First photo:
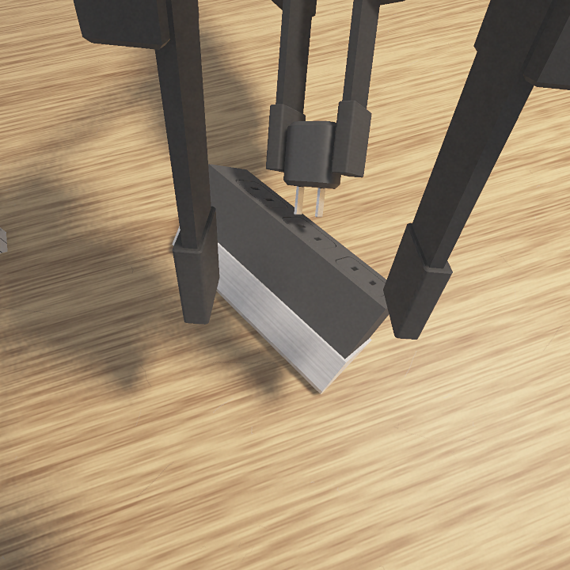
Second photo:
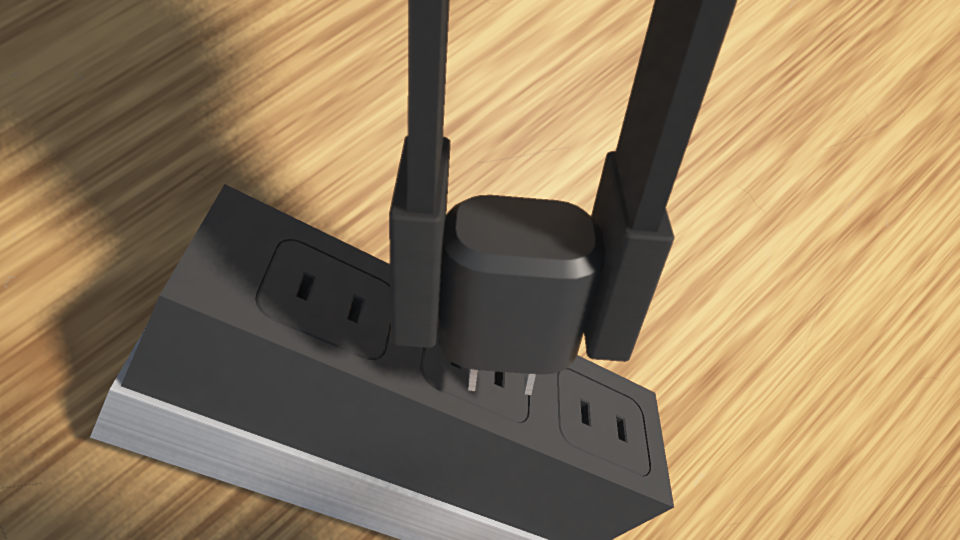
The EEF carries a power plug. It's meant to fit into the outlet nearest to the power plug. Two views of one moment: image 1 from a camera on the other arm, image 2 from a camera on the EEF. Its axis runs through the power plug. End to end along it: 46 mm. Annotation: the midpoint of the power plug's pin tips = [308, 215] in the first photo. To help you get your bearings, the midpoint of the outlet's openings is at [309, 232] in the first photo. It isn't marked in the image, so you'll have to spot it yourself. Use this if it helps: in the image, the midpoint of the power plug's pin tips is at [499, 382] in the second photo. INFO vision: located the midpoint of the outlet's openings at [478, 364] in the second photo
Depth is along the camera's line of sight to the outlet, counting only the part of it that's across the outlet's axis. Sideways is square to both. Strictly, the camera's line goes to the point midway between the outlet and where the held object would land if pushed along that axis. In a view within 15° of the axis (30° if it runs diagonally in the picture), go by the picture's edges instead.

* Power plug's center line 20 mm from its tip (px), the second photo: [509, 323]
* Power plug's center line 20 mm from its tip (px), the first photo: [311, 177]
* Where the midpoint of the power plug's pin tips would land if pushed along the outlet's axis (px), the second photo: [473, 405]
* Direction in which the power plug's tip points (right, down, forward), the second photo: [-0.08, 0.73, 0.68]
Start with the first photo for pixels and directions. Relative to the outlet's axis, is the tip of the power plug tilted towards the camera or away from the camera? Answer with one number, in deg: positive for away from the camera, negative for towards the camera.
-12.4
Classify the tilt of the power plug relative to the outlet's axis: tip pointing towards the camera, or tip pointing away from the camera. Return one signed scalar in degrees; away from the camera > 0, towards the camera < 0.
-12.4
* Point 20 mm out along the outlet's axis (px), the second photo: [524, 321]
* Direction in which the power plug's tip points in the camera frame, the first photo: [-0.08, 0.97, 0.24]
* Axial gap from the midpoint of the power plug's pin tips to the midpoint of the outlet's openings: 11 mm
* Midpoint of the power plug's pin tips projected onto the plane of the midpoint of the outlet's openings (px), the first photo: [298, 232]
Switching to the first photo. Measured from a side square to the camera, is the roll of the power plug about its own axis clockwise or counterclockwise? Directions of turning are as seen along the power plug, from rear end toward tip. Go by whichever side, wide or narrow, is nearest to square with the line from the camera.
Clockwise
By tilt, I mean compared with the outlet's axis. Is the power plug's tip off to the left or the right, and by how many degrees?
The right, 25.4°
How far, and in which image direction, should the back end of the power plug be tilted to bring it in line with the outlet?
25.4° to the right
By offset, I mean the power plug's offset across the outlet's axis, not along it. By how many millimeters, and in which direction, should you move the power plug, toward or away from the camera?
11 mm away from the camera
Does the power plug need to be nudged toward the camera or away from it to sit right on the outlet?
Away from it
